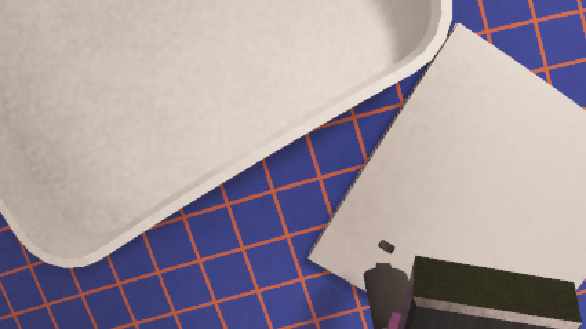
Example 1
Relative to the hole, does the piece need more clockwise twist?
Yes.
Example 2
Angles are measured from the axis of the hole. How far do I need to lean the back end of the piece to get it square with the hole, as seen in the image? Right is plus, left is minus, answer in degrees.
-4°
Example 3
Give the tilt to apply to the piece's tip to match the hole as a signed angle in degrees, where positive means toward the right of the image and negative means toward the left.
+4°
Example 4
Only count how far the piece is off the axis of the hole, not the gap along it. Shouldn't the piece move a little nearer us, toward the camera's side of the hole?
No
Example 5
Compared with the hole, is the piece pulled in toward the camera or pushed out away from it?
Pulled in
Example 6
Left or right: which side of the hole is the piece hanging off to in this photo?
left
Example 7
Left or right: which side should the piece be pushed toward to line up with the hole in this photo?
right
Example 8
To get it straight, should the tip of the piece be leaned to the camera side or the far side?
Lean it 14° to the far side.
